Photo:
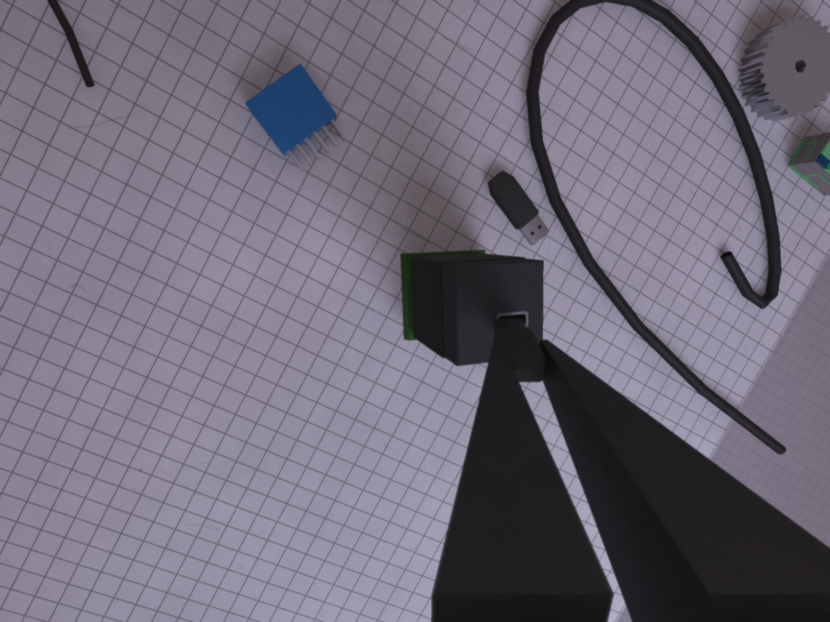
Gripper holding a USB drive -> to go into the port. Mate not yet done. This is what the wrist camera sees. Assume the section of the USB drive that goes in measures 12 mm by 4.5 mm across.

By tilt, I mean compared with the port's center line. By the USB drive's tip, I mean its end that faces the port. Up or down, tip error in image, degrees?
Up 19.4°

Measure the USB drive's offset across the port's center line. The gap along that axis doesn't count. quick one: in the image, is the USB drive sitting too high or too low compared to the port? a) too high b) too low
b

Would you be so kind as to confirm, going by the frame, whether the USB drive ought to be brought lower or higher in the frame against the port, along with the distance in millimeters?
Higher, 1.7 mm

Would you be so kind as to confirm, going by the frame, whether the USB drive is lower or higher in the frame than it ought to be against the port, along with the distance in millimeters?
Lower, 1.7 mm

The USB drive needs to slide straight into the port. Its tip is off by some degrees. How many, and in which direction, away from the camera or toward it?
10.2 degrees, away from the camera.

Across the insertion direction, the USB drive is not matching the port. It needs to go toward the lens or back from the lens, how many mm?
Back from the lens, 3.5 mm.

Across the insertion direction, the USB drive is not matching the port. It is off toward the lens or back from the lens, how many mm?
Toward the lens, 3.5 mm.
